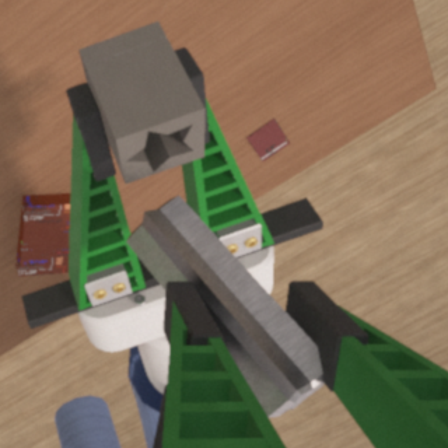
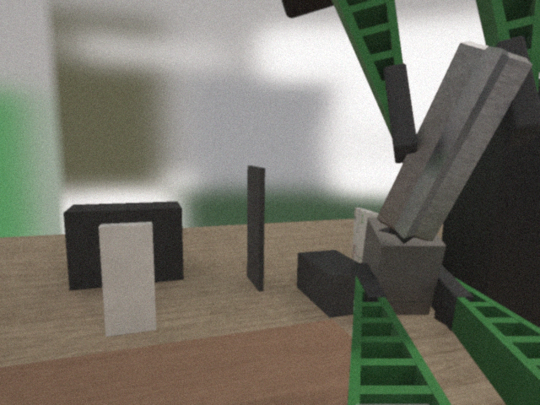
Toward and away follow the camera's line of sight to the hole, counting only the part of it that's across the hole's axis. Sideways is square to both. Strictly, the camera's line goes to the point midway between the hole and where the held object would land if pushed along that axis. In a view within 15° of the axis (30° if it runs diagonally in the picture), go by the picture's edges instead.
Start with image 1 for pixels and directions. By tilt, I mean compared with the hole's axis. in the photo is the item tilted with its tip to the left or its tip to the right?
left
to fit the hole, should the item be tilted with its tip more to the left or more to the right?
right
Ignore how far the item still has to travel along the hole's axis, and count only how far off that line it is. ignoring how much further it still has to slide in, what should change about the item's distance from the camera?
make it closer
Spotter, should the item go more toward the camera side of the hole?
Yes
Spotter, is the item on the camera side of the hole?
No
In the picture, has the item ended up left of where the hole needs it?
Yes
